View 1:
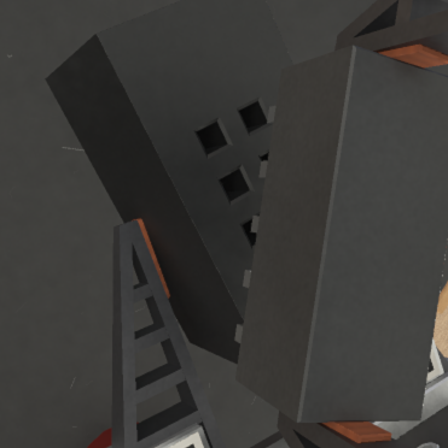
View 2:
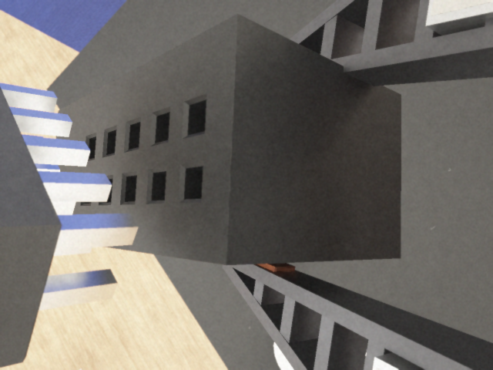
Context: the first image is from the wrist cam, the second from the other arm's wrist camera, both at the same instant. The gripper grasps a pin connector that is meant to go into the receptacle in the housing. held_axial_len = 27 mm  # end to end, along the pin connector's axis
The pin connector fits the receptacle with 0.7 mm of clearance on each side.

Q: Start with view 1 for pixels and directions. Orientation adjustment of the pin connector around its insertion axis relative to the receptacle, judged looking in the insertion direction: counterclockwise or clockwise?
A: counterclockwise
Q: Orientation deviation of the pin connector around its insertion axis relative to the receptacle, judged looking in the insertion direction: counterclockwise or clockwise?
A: clockwise
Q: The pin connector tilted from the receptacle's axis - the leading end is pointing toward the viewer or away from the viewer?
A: Away
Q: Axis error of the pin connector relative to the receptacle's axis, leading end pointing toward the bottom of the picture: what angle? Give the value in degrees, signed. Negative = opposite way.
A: -2
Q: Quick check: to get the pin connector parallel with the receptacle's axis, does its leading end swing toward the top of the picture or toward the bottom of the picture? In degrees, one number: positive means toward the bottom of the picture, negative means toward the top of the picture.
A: 2
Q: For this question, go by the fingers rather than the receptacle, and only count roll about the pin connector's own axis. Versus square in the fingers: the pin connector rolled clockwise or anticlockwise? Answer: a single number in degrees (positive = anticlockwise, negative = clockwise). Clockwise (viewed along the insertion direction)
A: 0
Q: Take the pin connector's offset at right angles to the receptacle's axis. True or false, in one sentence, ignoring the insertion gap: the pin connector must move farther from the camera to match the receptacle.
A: True, it must move farther from the camera.
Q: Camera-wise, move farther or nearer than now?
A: Farther
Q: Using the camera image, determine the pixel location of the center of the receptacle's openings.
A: (277, 217)
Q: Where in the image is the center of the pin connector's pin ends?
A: (283, 228)
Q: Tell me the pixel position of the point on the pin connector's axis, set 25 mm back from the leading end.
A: (379, 242)
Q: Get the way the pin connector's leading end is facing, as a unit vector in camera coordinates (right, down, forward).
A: [-0.48, -0.07, 0.87]
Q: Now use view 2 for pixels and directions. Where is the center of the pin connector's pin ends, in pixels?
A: (78, 179)
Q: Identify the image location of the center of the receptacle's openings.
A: (130, 161)
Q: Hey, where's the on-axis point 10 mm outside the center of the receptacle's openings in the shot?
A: (60, 151)
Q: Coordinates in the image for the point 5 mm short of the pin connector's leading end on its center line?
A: (38, 177)
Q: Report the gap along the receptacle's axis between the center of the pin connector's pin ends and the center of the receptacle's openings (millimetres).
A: 7 mm
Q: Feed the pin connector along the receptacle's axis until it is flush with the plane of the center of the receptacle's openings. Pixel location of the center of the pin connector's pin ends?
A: (128, 184)
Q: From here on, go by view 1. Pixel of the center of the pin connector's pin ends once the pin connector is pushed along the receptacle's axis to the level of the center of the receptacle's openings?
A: (260, 227)
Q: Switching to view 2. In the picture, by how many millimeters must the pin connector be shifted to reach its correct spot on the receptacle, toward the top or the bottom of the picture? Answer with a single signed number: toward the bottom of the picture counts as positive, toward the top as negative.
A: -3 mm
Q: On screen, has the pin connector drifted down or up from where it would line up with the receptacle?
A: Down
